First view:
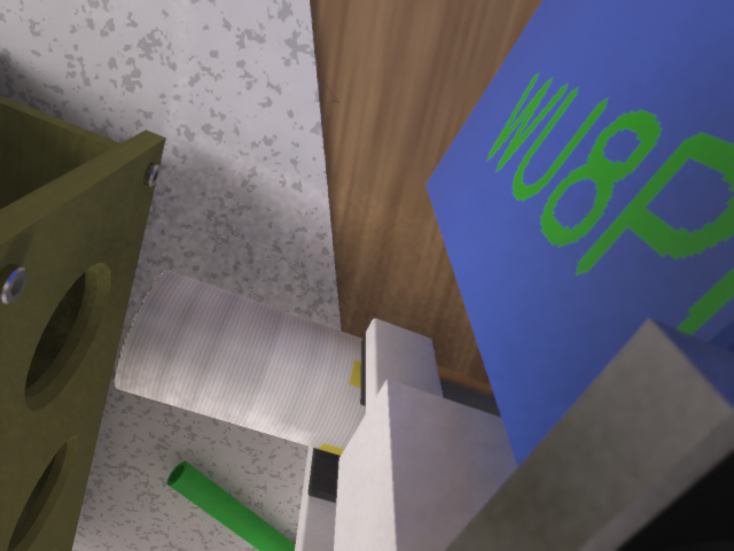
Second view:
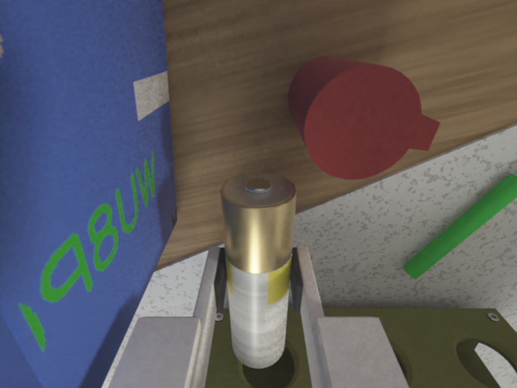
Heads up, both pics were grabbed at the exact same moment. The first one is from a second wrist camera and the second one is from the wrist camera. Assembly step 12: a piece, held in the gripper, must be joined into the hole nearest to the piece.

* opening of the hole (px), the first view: [73, 334]
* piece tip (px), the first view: [142, 327]
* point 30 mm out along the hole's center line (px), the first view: [248, 389]
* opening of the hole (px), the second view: [268, 360]
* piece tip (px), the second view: [258, 341]
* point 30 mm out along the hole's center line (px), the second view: [270, 313]
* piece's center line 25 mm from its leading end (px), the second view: [258, 299]
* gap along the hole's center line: 10 mm
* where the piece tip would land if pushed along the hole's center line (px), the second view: [258, 355]
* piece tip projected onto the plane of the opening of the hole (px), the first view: [83, 307]
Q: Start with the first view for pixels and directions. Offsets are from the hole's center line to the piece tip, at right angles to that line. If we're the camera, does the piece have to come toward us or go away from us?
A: away from us
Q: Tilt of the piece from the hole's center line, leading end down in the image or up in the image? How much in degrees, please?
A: 0°
